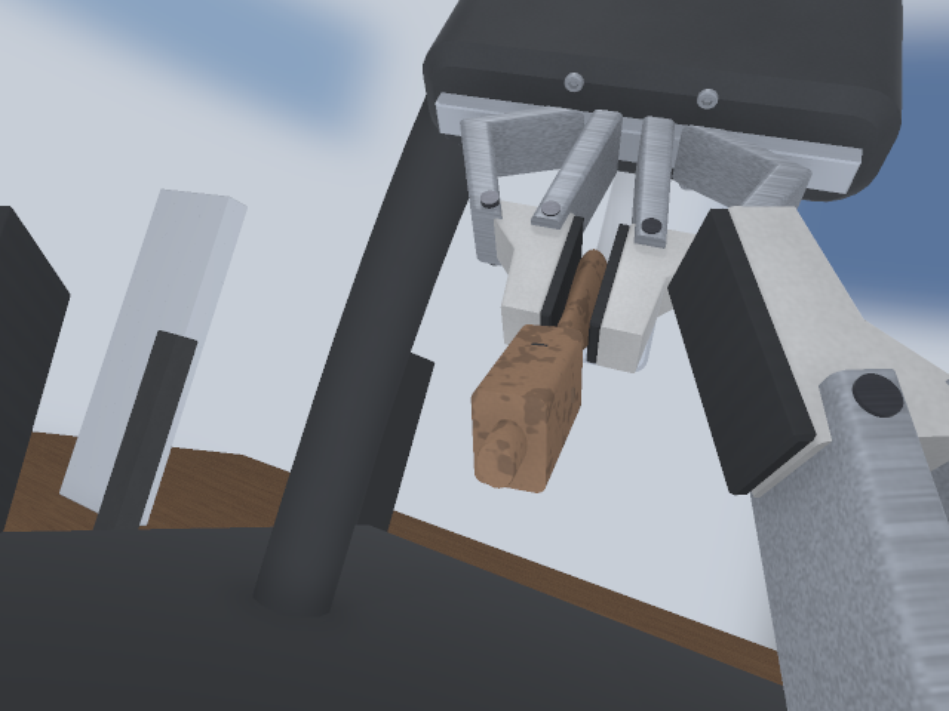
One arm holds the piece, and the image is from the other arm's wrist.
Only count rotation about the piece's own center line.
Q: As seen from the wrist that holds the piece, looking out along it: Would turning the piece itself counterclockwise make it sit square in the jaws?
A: Yes
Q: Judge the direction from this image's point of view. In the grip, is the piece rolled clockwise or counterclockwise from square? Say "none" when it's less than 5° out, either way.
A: Counterclockwise
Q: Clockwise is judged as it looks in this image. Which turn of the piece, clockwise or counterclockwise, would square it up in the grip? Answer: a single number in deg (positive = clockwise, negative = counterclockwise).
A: +8
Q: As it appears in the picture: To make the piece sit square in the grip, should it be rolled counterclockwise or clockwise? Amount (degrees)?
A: Clockwise, 8°
